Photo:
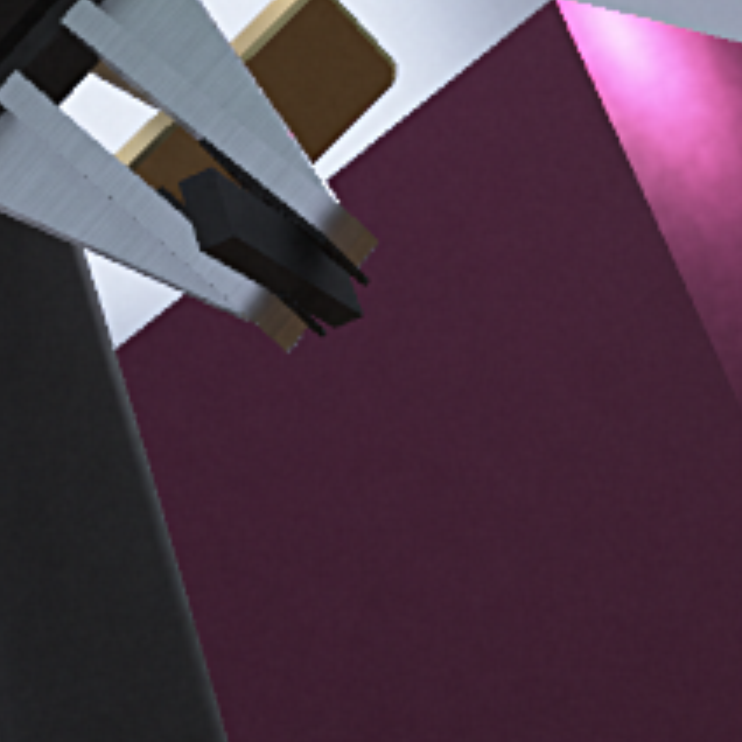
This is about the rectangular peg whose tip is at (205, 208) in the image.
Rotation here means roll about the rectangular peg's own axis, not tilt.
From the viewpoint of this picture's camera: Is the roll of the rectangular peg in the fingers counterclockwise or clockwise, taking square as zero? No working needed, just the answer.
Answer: clockwise

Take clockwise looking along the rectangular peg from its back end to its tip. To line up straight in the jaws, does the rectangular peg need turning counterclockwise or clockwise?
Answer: clockwise

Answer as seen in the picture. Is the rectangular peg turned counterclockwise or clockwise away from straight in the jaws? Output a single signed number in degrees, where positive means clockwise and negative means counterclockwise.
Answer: 29

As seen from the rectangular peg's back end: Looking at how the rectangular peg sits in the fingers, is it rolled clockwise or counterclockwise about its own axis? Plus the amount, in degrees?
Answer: counterclockwise, 29°
